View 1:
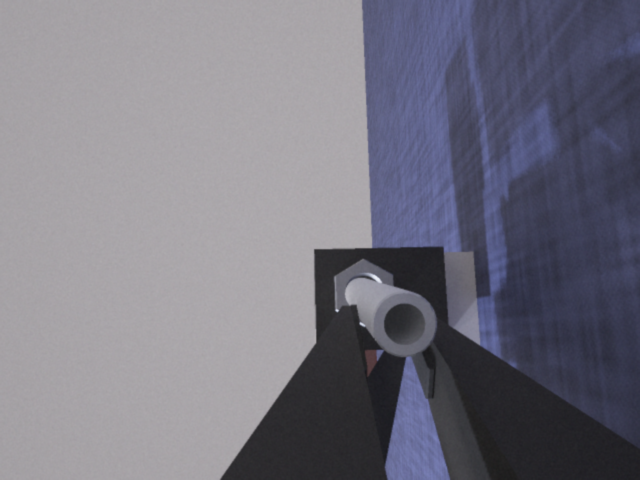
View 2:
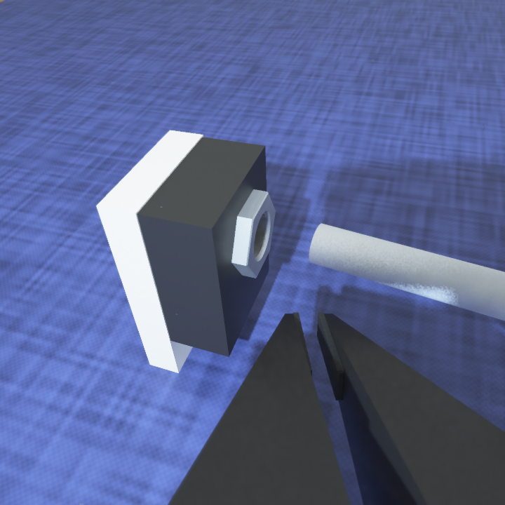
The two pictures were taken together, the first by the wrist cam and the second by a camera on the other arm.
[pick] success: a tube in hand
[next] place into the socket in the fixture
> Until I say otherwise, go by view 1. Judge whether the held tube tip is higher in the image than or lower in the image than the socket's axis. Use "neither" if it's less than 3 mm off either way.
neither
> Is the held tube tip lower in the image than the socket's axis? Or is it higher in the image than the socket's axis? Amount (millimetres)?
Lower, 1.9 mm
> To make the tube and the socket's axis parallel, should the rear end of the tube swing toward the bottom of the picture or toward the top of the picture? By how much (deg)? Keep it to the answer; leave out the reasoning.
Up, 7.0°
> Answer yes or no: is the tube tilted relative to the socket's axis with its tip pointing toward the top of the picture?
Yes
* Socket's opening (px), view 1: (364, 292)
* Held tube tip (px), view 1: (361, 293)
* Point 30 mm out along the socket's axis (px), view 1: (371, 287)
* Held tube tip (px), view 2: (316, 243)
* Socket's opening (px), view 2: (262, 236)
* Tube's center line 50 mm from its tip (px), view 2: (482, 290)
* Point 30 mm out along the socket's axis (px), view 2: (350, 253)
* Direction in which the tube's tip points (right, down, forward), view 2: [-0.89, -0.27, 0.36]
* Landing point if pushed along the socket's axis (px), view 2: (260, 232)
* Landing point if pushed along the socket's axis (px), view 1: (357, 296)
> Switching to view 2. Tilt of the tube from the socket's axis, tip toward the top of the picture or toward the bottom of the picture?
Up
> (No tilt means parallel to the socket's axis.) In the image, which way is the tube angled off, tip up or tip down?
Tip up
